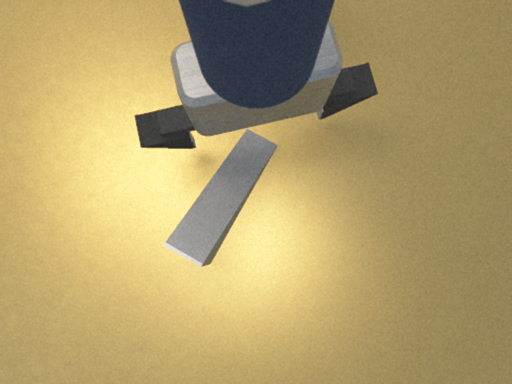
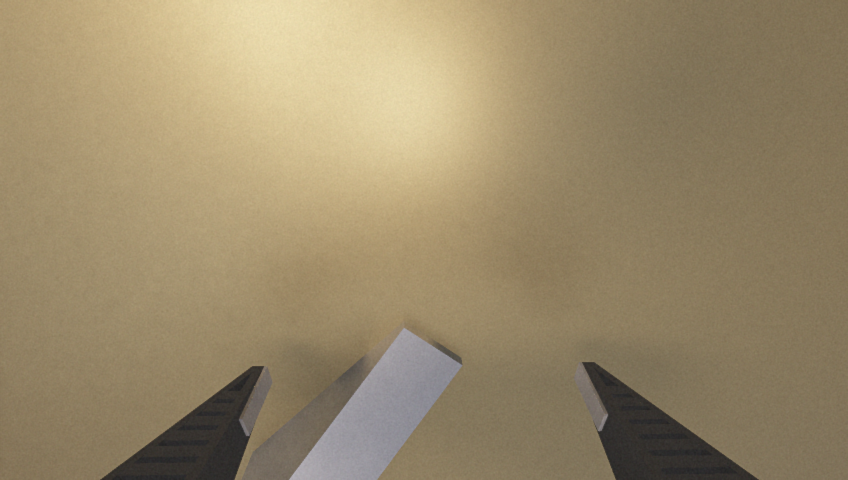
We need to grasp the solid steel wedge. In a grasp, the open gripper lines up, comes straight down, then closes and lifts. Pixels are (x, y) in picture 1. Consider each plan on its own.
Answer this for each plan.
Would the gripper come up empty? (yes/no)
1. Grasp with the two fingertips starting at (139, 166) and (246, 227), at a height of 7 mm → no
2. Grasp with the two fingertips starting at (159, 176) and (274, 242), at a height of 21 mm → no
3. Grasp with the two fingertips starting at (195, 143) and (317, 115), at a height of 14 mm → yes
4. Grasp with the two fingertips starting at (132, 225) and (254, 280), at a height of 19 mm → no
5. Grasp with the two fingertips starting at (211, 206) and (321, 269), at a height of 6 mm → yes
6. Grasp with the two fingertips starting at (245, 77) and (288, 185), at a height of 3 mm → yes
